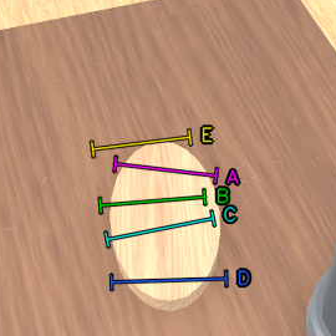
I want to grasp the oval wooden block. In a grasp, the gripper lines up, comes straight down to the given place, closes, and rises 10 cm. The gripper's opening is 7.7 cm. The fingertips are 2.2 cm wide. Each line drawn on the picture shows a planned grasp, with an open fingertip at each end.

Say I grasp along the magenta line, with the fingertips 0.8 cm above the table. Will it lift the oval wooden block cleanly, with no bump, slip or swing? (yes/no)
yes
